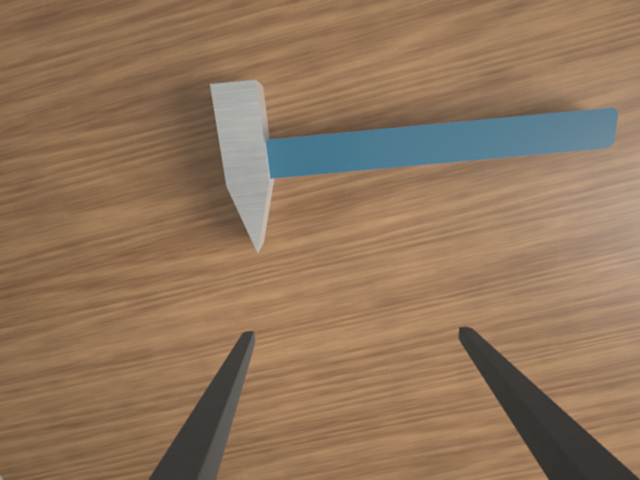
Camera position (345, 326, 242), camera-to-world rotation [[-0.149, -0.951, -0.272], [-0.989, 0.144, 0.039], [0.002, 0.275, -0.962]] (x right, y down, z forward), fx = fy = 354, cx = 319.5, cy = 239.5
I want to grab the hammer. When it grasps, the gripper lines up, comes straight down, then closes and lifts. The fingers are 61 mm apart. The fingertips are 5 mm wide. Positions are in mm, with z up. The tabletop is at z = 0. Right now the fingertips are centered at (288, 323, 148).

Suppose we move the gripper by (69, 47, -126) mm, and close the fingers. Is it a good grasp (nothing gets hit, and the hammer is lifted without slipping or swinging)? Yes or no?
Yes

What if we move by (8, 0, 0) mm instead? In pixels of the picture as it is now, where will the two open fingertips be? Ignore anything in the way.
(249, 313) and (457, 308)

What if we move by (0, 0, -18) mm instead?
(264, 308) and (438, 304)

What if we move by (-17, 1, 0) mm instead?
(261, 384) and (456, 380)

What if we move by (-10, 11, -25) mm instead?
(242, 329) and (404, 325)

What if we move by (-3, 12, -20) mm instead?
(233, 317) and (403, 314)

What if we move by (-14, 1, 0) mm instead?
(259, 376) and (456, 372)

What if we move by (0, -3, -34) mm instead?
(276, 288) and (431, 285)

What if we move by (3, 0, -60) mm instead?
(276, 262) and (409, 259)
